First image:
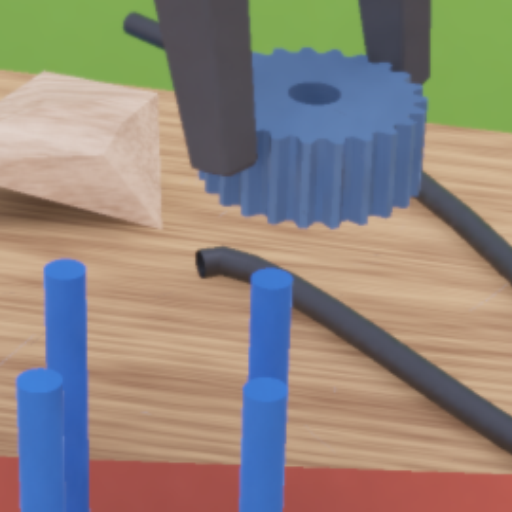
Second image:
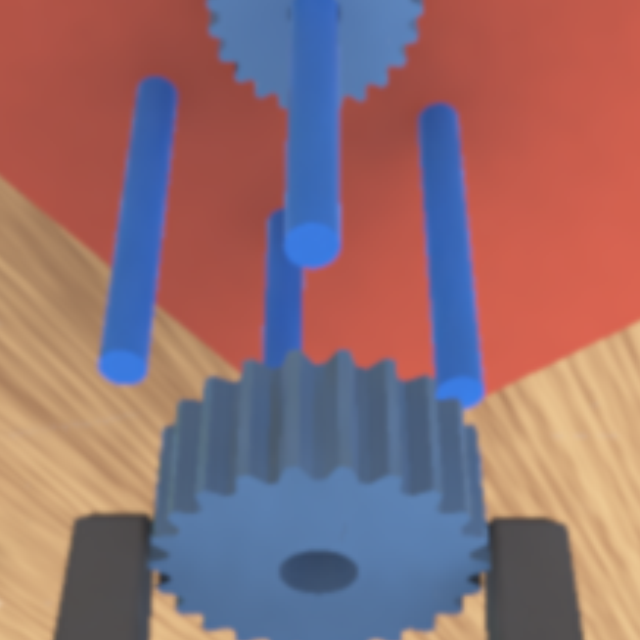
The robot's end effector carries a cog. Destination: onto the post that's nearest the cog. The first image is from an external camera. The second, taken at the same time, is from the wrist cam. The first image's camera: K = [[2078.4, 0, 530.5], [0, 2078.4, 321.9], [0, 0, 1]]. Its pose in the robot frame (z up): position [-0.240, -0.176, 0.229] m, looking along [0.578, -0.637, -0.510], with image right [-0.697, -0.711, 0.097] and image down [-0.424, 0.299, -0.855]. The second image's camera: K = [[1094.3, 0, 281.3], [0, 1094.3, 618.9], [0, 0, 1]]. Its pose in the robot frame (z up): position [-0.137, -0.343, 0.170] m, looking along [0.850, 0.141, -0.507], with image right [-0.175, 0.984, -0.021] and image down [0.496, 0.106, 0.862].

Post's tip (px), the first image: (265, 389)
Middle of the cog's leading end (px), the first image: (310, 176)
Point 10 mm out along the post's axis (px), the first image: (268, 326)
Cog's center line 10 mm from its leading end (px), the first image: (314, 103)
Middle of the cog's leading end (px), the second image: (319, 463)
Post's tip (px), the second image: (312, 246)
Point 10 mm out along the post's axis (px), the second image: (311, 312)
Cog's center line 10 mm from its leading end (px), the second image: (318, 559)
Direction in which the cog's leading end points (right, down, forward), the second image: [0.02, -0.86, 0.51]
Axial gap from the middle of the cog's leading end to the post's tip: 35.2 mm
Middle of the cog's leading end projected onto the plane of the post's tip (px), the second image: (320, 195)
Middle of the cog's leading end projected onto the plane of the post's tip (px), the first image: (299, 410)

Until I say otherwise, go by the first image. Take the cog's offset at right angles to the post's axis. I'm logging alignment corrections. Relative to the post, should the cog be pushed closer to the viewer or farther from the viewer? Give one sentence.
It should be pushed farther from the viewer.

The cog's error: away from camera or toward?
Toward the camera.

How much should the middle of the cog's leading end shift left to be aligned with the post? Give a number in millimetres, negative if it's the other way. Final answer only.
4.6

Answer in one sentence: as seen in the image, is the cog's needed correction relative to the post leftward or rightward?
Its needed correction is leftward.

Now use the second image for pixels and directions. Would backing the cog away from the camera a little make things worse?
No

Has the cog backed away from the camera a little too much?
No
